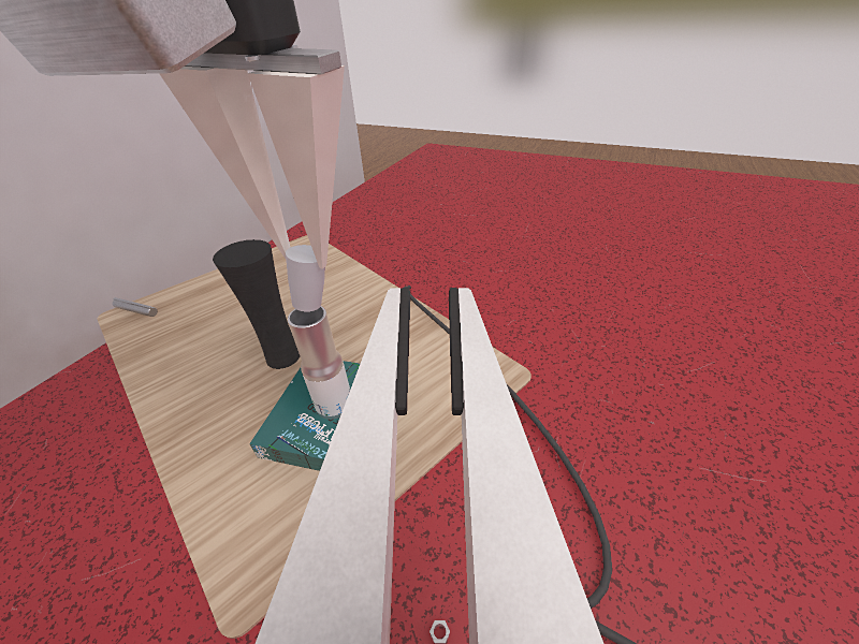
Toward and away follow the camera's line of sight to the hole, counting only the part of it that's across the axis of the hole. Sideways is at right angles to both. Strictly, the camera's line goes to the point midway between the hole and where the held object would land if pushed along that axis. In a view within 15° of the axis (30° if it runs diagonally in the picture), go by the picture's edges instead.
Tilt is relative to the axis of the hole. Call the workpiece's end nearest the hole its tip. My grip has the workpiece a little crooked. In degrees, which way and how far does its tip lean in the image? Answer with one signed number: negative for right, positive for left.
12.6°
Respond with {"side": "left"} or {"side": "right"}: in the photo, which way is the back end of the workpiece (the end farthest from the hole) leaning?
{"side": "right"}
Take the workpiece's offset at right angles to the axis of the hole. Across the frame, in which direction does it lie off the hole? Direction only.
right
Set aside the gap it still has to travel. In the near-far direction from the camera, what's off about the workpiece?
It's too far from the camera.
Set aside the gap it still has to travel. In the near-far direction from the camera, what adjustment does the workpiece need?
Move it nearer the camera.
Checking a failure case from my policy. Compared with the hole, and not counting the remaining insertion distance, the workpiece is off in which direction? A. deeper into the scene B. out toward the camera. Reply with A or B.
A
